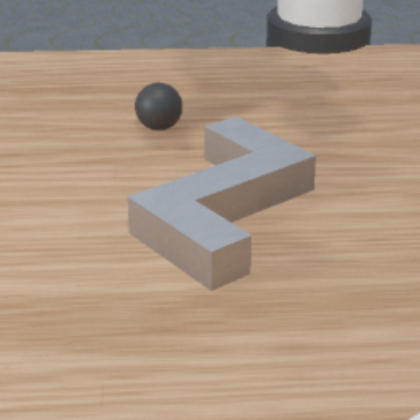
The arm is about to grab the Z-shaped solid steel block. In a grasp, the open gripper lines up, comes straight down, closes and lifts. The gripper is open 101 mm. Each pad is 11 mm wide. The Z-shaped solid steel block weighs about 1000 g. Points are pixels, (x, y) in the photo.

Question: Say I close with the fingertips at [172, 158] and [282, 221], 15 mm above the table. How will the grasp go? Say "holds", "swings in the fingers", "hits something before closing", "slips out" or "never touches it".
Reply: holds
